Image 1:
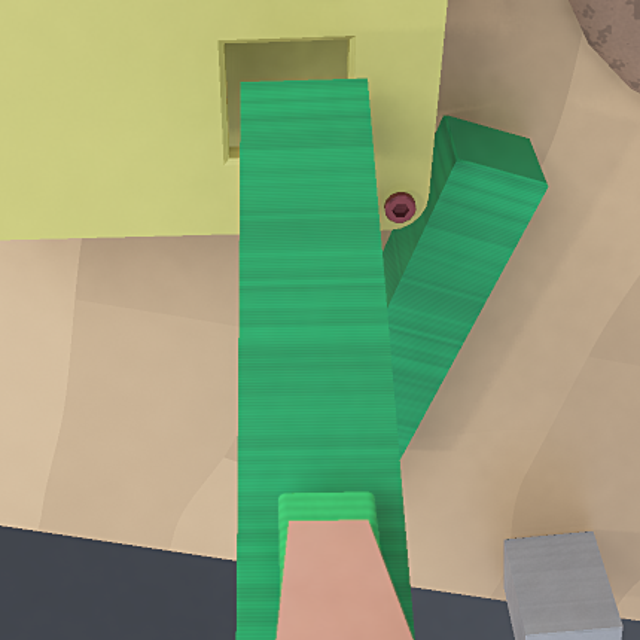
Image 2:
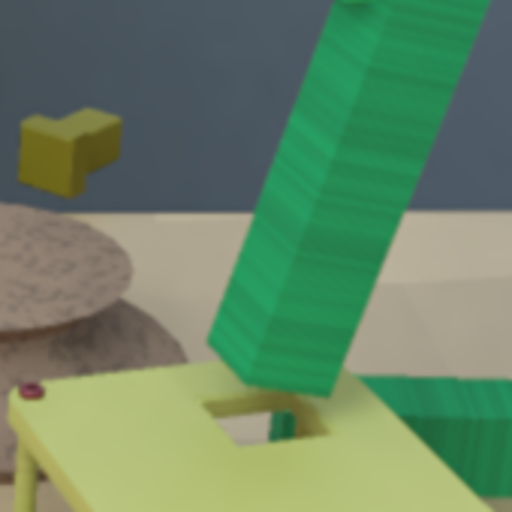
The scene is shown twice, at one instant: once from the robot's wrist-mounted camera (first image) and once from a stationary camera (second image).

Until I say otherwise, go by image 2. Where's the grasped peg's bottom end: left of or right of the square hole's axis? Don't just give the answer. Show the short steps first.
Tip at [266, 371], square hole at [266, 415]
Gap along the axis ≈ 9.5 mm
Pushed straight in, it lands at [262, 409]
Its miss has a component of 5.2 px left
Scale that way ≈ 4.6 px/mm
Offset = 5.2 / 4.6 = 1.1 mm
=> Left

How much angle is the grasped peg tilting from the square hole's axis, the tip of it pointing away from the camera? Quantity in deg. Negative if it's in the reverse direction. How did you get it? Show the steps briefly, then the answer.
If it were straight, the grasped peg would be seen about 64° from end-on
It's seen about 72° from end-on
Its rear end leans 72 - 64 = 8° away from the camera, so its tip points towards the camera
=> -8

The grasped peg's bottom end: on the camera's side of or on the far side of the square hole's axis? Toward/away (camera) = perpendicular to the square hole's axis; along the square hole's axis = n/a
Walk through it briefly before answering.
Image 2: tip at [266, 371], square hole at [266, 415]
Image 1: tip at [302, 127], square hole at [287, 103]
Let g be the gap along the axis, d the offset away from image 2's camera, and s the offset to the right in image 2
s ≈ -1.1 mm
In image 2 it looks 9.5 mm out along the axis: 0.89 g + 0.45 d = 9.5
In image 1 it looks 2.6 mm across the axis (right is positive): 0.87 d - 0.49 s = 2.6
Solving: g = 9.5 mm, d = 2.4 mm
=> Far side
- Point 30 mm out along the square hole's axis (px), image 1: [290, 185]
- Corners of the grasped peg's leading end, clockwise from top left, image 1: [243, 82], [364, 78], [357, 168], [247, 171]
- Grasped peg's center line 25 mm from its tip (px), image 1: [306, 232]
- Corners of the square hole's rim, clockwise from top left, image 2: [199, 398], [292, 387], [335, 432], [240, 444]
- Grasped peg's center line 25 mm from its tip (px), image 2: [306, 268]
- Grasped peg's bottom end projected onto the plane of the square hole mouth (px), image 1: [301, 103]

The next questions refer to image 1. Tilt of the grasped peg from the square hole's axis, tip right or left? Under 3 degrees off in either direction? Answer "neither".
neither

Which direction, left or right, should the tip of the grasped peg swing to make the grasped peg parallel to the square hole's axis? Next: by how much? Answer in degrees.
Left, 1 degree

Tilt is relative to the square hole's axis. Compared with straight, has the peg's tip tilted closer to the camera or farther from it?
Closer to the camera.
